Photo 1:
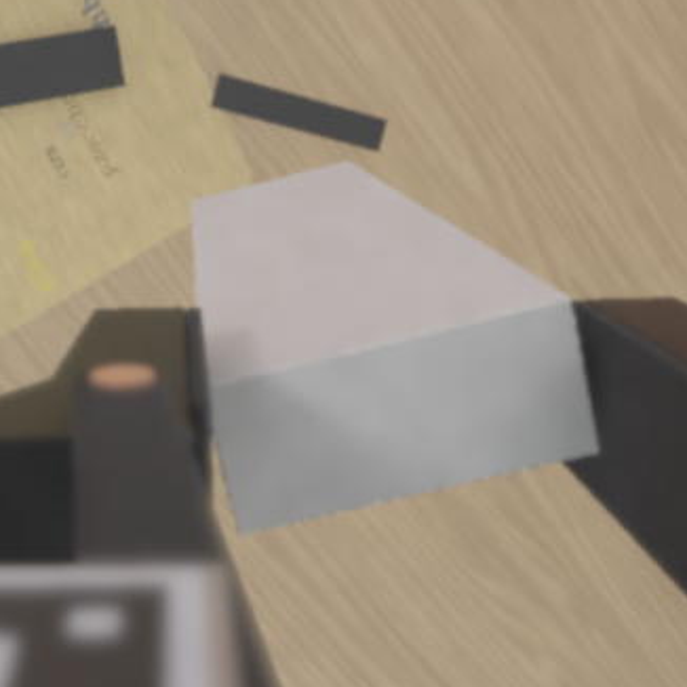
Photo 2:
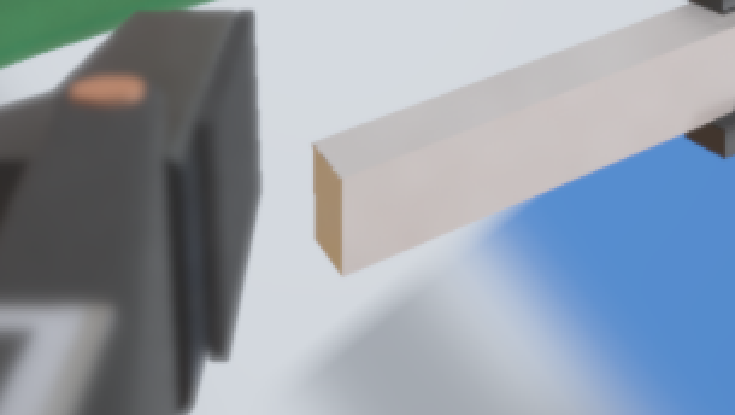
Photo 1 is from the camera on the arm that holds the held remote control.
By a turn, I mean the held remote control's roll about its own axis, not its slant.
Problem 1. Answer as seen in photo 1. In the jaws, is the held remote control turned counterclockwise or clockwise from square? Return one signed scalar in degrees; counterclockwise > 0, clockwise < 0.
13.3
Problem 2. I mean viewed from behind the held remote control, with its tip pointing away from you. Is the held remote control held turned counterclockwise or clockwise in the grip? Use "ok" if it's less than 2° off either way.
Counterclockwise
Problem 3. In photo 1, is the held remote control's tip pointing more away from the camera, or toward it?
Away
